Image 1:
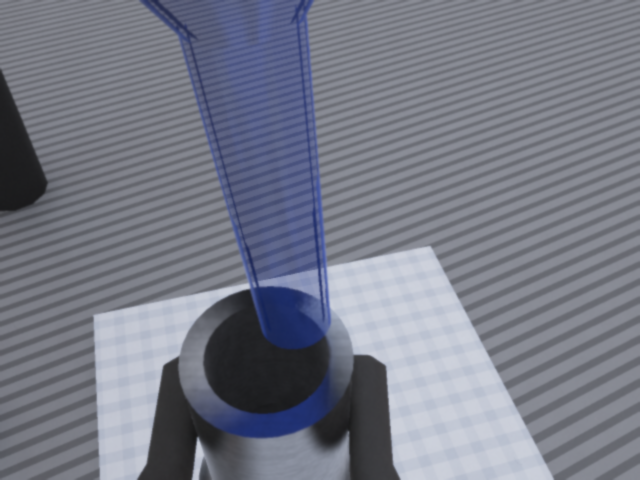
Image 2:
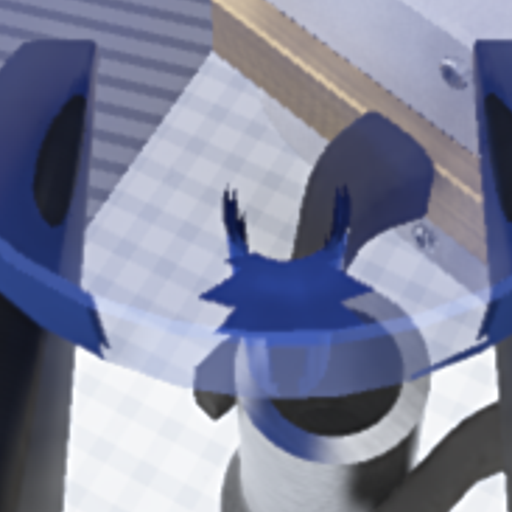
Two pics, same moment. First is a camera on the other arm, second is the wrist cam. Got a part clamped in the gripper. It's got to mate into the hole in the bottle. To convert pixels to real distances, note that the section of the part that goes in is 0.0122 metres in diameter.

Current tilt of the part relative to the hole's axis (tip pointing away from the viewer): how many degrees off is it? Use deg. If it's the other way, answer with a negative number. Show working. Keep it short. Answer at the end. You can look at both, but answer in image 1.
If it were straight, the part would be seen about 34° from end-on
It's seen about 41° from end-on
Its rear end leans 41 - 34 = 7° away from the viewer, so its tip points toward the viewer
Answer: -7

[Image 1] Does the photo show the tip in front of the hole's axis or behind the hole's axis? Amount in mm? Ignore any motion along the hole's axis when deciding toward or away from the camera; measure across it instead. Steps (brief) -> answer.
Image 1: tip at (296, 320), hole at (266, 355)
Image 2: tip at (287, 357), hole at (333, 368)
Let g be the gap along the axis, d the offset away from image 1's camera, and s the offset to the right in image 1
s ≈ 4.5 mm
In image 1 it looks 4.2 mm out along the axis: 0.52 g + 0.85 d - 0.04 s = 4.2
In image 2 it looks 1.0 mm out along the axis: 0.43 g - 0.75 d + 0.49 s = 1.0
Solving: g = 3.0 mm, d = 3.3 mm
Answer: behind, 3.3 mm
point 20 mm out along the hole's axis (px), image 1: (255, 264)
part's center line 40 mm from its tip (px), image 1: (248, 54)
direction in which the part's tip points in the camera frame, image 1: [0.09, 0.73, 0.68]
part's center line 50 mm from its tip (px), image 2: (286, 178)
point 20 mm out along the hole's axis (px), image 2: (337, 288)
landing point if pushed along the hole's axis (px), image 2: (287, 368)
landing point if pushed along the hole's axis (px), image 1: (296, 332)
